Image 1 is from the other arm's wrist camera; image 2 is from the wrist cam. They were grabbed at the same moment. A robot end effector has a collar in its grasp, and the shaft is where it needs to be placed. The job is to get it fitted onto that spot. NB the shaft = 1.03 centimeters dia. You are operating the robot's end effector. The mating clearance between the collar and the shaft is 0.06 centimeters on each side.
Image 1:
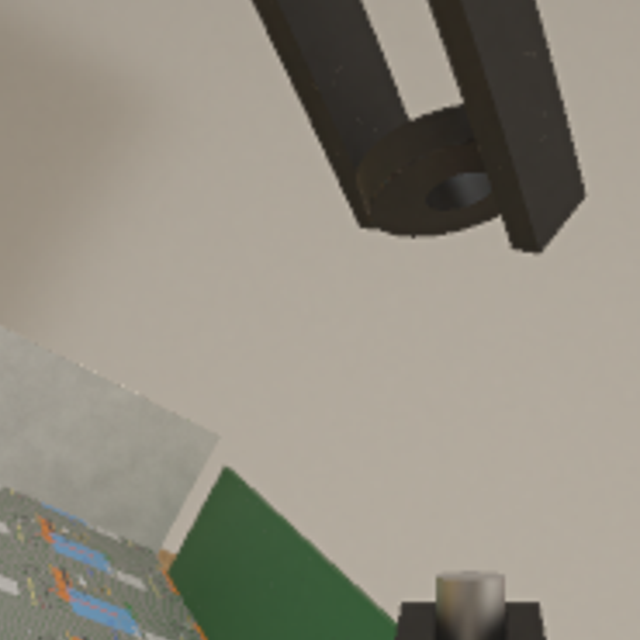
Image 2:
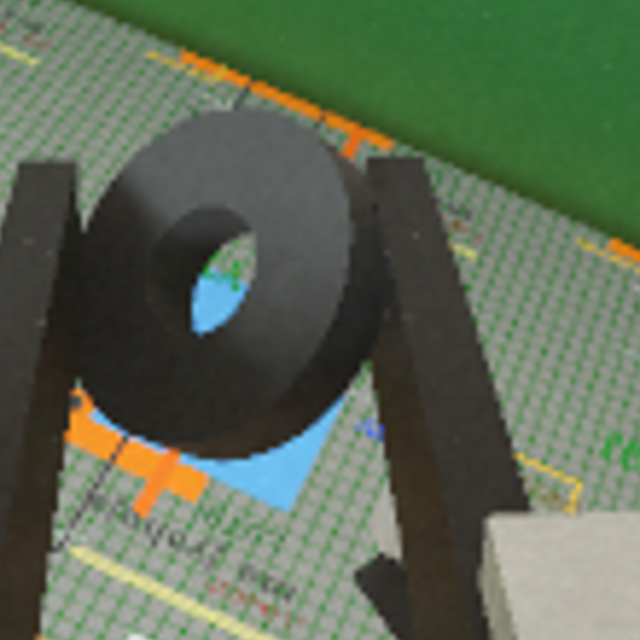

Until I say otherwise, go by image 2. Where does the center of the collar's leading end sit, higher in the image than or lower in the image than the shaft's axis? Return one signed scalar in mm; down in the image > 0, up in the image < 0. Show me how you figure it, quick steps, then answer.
Leading end at [245, 295], shaft at [413, 520]
Gap along the axis ≈ 59.7 mm
Pushed straight on, it lands at [364, 473]
Its miss has a component of 51.2 px up in the image
Scale that way ≈ 7.95 px/mm
Offset = 51.2 / 7.95 = 6.4 mm
Answer: -6.4
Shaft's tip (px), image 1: [470, 575]
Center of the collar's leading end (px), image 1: [460, 191]
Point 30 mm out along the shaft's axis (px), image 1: [470, 370]
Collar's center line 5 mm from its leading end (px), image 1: [451, 166]
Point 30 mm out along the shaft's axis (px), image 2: [372, 454]
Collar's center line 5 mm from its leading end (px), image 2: [211, 277]
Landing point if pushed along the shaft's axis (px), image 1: [460, 568]
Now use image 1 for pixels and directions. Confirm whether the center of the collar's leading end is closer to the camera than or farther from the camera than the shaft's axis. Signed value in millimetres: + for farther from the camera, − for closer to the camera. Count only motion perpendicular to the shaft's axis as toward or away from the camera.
8.6
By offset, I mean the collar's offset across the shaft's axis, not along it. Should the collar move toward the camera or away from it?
toward
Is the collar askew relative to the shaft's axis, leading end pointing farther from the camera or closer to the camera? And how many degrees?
Closer, 12°
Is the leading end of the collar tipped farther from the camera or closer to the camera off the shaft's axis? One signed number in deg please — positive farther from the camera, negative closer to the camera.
-12
